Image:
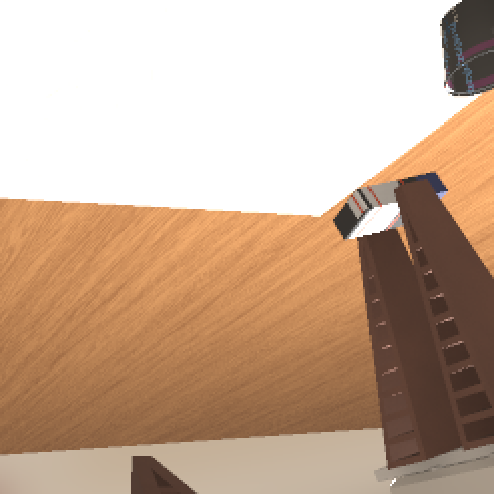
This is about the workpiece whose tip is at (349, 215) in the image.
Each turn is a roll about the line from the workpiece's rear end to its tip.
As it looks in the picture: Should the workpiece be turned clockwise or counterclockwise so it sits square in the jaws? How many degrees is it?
clockwise, 15 degrees
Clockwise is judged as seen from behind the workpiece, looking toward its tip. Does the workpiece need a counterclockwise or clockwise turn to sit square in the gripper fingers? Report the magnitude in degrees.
counterclockwise, 15 degrees
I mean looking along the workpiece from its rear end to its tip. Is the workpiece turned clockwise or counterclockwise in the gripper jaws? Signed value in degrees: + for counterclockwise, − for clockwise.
-15
